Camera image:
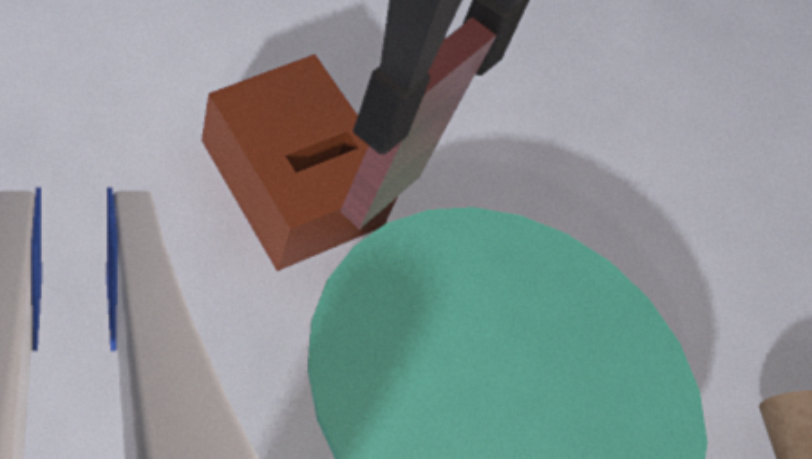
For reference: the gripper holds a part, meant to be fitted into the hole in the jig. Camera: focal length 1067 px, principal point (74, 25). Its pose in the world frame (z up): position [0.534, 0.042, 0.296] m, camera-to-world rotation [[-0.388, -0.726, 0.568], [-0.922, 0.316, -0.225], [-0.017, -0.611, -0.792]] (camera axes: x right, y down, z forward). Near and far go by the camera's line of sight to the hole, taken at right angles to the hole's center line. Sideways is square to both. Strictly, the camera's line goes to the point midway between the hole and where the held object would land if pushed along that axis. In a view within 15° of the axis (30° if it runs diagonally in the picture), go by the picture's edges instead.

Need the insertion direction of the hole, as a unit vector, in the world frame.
[0.00, 0.00, -1.00]
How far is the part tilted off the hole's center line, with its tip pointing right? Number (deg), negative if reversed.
-1
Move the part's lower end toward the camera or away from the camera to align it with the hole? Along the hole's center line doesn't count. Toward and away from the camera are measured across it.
Away
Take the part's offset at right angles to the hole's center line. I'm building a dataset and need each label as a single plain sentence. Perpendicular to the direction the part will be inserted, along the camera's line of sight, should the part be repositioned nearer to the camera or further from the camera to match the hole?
It should be repositioned further from the camera.
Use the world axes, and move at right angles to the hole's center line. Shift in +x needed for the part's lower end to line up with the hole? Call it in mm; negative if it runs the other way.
39.9
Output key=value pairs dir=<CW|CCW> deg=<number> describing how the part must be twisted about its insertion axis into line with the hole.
dir=CW deg=16
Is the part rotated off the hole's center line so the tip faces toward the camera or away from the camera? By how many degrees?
0°
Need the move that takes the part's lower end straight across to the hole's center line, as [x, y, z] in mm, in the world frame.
[39.9, -19.6, 0.0]
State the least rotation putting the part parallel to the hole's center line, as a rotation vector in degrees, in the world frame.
[-1, 1, 0]
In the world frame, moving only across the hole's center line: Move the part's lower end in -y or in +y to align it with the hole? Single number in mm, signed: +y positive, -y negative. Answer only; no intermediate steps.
-19.6
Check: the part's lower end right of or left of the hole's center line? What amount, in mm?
16.8 mm right
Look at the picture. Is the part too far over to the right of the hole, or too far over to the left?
right
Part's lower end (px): (380, 194)
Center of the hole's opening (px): (322, 151)
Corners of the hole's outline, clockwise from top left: (285, 155), (347, 131), (359, 148), (296, 173)
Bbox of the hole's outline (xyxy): [285, 131, 359, 173]
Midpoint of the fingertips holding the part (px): (429, 94)
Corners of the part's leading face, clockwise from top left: (339, 211), (400, 160), (419, 177), (359, 229)
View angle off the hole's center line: 33°
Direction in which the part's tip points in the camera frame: [0.00, 0.60, 0.80]
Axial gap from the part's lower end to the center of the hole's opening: 55.8 mm
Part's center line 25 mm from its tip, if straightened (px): (405, 135)
